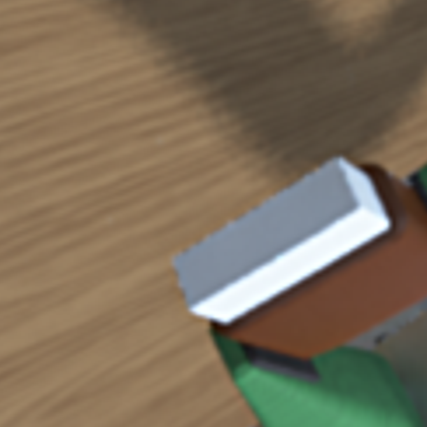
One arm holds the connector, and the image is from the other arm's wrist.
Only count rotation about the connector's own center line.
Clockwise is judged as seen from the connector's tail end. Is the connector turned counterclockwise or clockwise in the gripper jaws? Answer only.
Counterclockwise
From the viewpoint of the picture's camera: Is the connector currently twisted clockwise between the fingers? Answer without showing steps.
Yes
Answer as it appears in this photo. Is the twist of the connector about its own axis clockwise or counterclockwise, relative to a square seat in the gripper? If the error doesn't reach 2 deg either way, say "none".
Clockwise
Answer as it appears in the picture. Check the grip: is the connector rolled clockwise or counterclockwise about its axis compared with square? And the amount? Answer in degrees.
Clockwise, 7 deg
